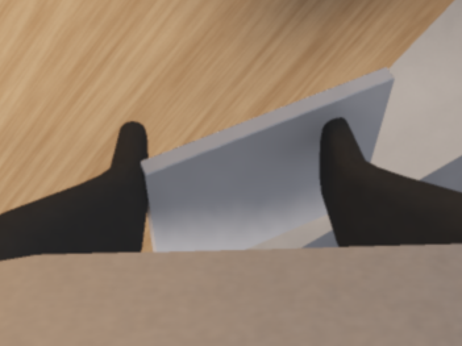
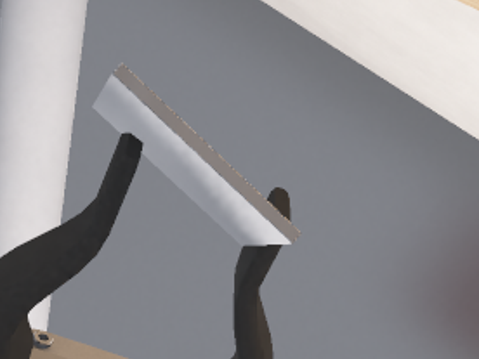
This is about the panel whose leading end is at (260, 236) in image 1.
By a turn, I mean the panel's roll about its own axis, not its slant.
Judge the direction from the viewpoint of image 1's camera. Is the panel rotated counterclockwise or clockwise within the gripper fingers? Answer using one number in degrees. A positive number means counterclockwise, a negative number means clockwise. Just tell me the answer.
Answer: 23
